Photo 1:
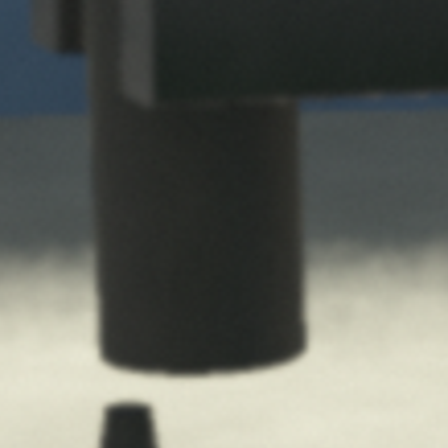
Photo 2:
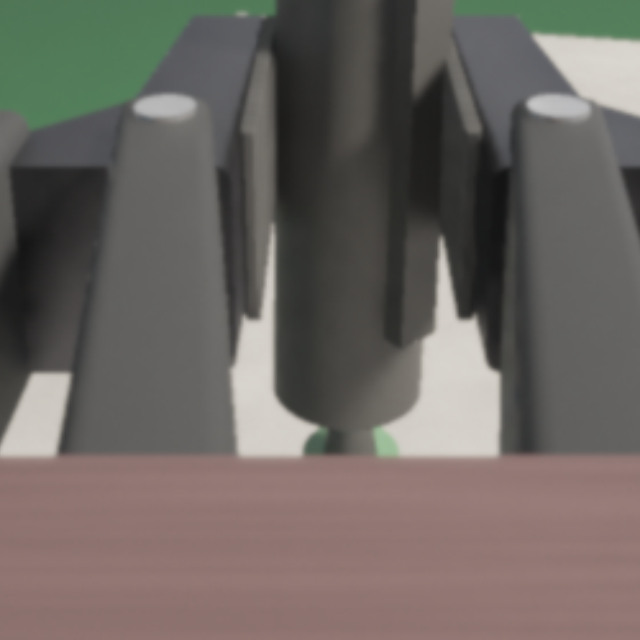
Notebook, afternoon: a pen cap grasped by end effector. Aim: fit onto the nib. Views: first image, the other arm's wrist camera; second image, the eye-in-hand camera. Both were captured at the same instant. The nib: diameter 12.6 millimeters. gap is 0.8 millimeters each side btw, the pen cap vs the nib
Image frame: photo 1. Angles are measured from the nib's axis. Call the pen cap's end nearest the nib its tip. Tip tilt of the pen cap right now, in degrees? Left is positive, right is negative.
-1.6°

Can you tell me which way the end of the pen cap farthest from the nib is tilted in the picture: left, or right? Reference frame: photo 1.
Left

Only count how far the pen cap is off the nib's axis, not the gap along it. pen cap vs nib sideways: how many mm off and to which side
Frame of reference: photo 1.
6 mm, right

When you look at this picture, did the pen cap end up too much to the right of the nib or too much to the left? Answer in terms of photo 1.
right

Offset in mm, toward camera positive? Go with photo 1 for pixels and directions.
-1 mm

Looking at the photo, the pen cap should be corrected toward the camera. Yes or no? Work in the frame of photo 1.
Yes

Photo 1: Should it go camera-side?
Yes.
